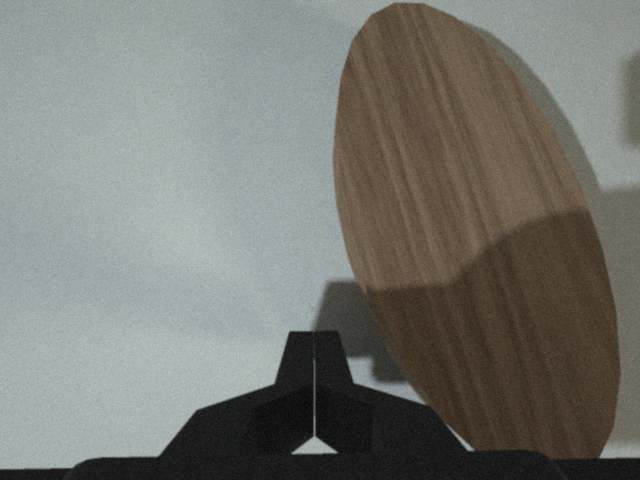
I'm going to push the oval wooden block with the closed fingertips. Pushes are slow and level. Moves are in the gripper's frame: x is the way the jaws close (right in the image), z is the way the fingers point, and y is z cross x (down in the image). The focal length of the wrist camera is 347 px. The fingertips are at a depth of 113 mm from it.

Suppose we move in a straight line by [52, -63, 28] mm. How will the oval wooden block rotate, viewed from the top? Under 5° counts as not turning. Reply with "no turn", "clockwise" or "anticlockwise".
clockwise
